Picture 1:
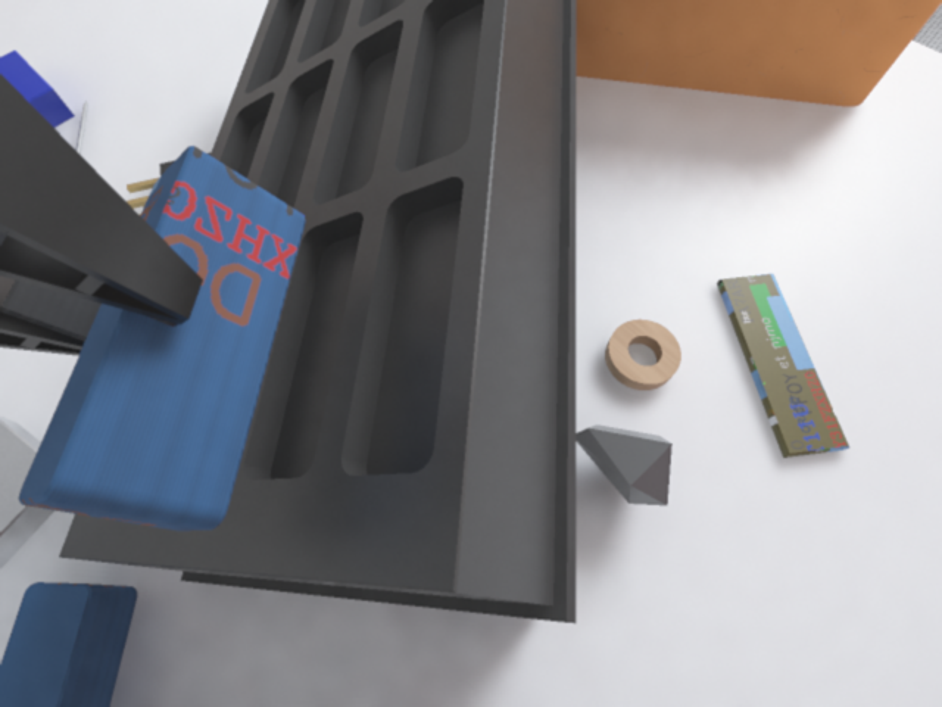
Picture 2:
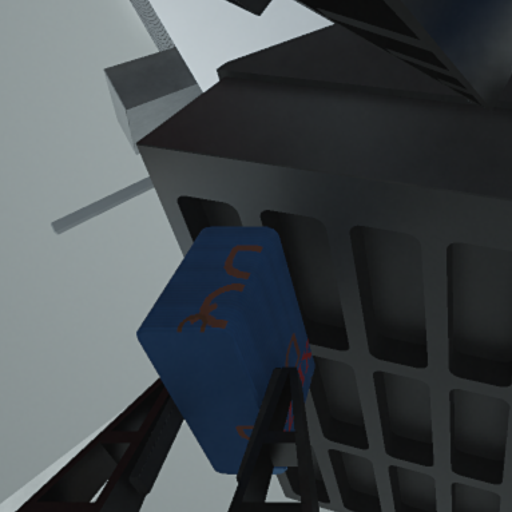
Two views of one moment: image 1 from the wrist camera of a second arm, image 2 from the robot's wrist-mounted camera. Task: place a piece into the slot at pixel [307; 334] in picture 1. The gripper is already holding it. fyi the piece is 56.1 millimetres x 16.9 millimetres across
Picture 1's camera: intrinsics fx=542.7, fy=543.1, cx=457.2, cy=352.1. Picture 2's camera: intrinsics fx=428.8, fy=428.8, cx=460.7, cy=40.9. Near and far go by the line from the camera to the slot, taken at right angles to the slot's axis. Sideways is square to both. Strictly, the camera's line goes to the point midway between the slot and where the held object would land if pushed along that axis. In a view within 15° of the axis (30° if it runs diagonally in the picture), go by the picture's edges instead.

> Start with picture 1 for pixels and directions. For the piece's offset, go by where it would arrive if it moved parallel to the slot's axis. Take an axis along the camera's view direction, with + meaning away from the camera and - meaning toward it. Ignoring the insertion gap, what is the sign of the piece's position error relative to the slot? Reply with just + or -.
-
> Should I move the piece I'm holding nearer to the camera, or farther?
I should move it farther.
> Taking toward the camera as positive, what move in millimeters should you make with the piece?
-7.3 mm
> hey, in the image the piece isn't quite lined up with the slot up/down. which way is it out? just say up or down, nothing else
down
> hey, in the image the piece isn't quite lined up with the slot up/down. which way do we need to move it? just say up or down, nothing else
up
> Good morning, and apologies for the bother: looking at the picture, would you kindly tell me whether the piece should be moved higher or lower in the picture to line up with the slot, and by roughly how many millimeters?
Higher, by 9.3 mm
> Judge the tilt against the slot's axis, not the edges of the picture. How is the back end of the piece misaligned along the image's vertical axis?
Tilted down
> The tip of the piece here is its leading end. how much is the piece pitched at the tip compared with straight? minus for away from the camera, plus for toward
+10°
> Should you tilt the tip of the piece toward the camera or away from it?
away
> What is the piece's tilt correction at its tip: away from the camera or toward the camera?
The tip needs 10° away from the camera.
